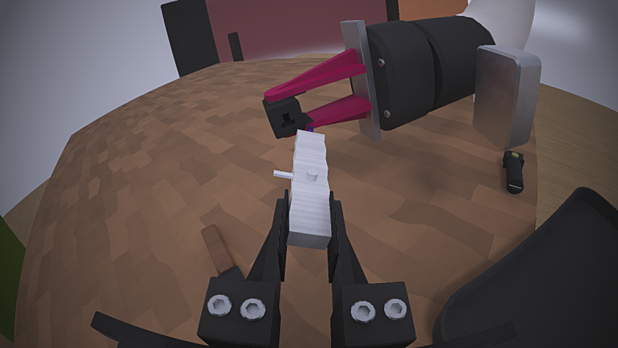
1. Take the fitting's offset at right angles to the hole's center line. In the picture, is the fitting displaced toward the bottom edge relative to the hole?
Yes
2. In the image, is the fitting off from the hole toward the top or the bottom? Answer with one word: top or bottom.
bottom
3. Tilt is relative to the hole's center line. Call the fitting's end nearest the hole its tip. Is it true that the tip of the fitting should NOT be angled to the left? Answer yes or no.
no
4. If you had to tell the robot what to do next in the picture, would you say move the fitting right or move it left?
I'd say move it left.
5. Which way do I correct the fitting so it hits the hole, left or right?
left
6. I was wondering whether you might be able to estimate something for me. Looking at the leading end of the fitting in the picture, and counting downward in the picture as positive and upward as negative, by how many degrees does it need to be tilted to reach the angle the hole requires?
+4.3°
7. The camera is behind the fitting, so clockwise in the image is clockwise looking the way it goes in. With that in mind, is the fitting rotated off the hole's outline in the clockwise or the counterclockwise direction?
It's rotated off in the clockwise direction.
